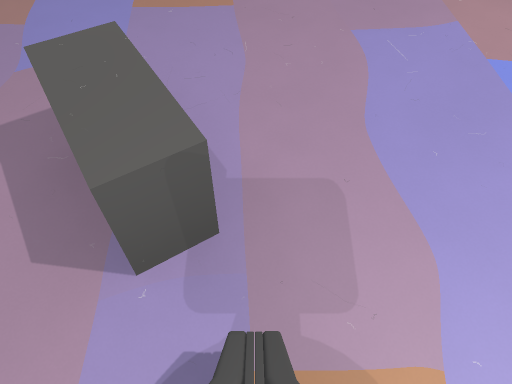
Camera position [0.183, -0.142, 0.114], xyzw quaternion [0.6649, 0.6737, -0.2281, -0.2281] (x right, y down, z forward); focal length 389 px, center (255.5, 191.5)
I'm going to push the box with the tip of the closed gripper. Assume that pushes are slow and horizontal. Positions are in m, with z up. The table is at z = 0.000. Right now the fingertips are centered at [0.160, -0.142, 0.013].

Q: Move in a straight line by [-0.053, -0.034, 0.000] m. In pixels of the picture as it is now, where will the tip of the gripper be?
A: [151, 196]

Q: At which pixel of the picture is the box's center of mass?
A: [125, 143]

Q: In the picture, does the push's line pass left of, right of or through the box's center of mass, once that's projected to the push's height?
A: Through it

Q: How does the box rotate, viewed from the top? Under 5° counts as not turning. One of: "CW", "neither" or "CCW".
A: neither
